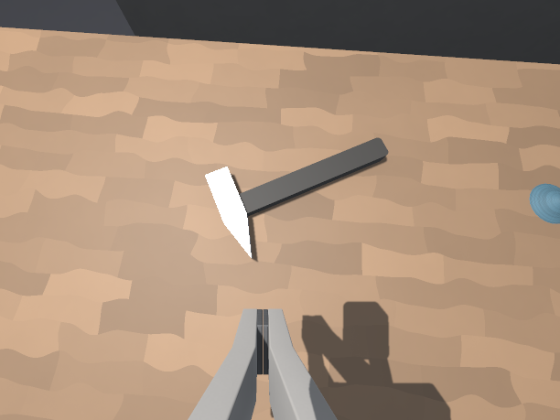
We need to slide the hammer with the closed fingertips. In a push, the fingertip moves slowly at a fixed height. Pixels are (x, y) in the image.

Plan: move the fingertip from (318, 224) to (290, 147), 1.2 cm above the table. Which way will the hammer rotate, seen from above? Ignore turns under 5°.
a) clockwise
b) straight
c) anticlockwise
c
